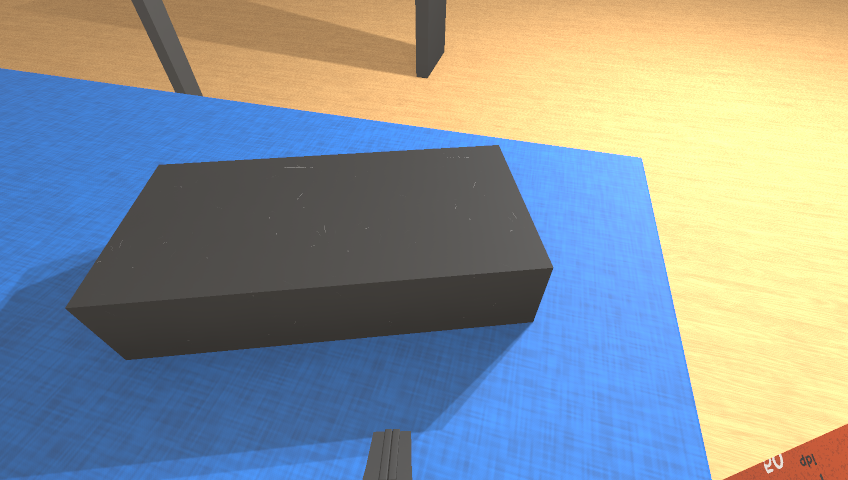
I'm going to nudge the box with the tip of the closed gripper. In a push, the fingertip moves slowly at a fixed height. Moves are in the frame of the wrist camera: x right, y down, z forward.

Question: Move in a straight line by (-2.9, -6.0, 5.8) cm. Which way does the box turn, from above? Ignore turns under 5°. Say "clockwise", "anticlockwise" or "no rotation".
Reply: no rotation

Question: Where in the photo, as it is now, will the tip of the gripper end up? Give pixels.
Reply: (345, 263)

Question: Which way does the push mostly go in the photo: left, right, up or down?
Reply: up

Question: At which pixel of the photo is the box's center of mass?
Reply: (335, 239)

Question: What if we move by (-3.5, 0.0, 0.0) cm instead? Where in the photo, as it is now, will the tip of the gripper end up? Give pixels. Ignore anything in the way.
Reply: (293, 445)
